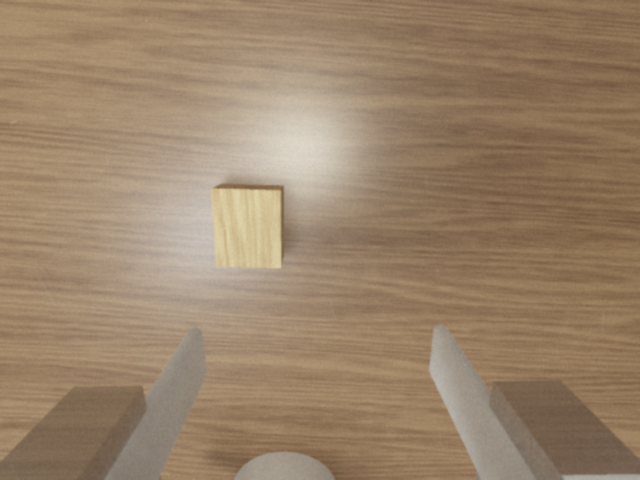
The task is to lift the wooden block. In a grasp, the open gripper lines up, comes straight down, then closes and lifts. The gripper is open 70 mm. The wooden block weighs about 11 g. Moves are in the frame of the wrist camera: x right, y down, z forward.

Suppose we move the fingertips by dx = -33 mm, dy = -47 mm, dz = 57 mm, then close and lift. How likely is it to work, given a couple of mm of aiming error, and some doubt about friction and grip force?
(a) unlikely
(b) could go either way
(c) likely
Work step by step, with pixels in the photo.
Open fingertips: [177, 214] and [322, 213]
Their height above the table: 3 mm
Way in: clear.
The fingers overlap it by 13 mm from their tips.
Width at the pads: 29 mm
Once gripped, the pads press on it head-on.
Weight: about 11 g
Center of mass: [250, 225], 4 mm horizontally from the middle of where it's gripped
The pads can hold that.
Answer: c
